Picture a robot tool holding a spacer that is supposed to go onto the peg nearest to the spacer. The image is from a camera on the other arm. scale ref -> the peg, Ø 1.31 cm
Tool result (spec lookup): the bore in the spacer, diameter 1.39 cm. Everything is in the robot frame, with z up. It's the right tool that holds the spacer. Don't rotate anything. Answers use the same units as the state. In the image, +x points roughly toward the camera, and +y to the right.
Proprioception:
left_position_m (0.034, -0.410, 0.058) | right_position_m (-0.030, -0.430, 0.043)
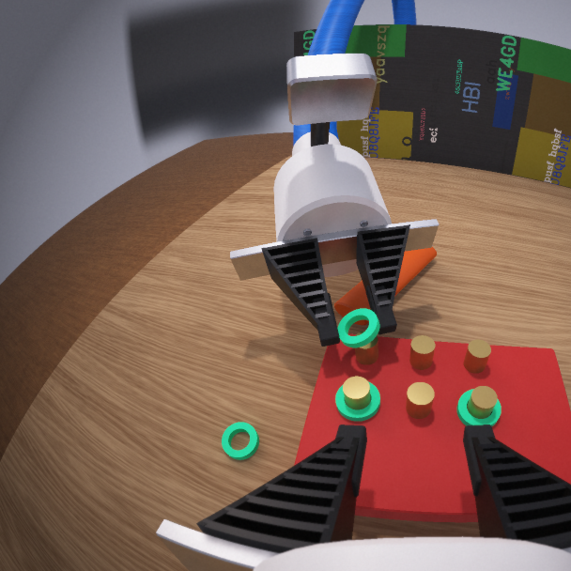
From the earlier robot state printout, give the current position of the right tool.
(-0.030, -0.430, 0.043)
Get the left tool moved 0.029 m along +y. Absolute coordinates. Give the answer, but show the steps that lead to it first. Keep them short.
Now at (0.034, -0.410, 0.058)
Move by (0.000, 0.029, 0.000)
x: 0.034 + 0.000 = 0.034
y: -0.410 + 0.029 = -0.381
z: 0.058 + 0.000 = 0.058
So: (0.034, -0.381, 0.058)
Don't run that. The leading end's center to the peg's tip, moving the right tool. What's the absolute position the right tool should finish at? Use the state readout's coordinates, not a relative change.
(-0.029, -0.427, 0.037)
